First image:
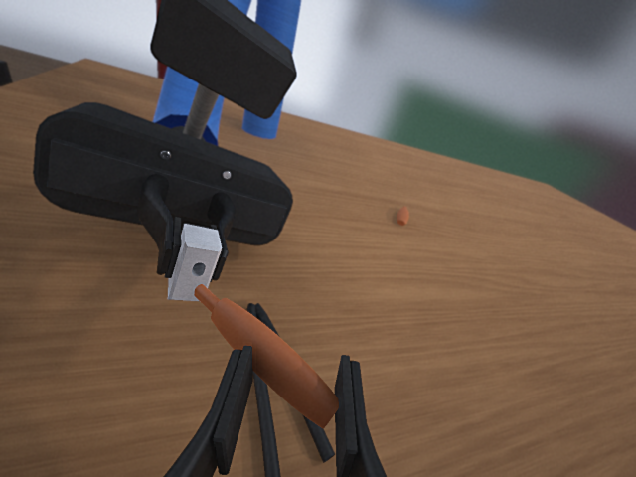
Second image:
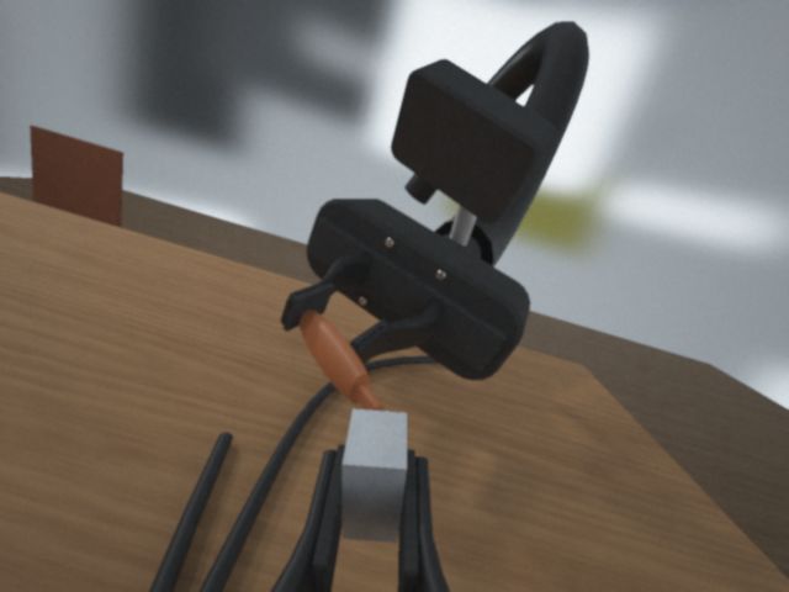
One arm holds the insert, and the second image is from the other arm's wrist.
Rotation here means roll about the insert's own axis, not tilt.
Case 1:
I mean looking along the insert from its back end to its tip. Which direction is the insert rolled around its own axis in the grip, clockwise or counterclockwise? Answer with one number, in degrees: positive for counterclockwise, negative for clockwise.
-25
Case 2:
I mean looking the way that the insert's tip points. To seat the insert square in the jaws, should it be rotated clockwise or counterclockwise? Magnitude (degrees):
Counterclockwise, 25°
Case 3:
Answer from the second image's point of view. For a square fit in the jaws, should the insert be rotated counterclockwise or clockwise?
Clockwise
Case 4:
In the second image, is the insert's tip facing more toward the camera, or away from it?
Toward
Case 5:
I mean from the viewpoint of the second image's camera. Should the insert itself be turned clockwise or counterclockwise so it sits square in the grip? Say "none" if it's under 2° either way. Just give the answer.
Clockwise
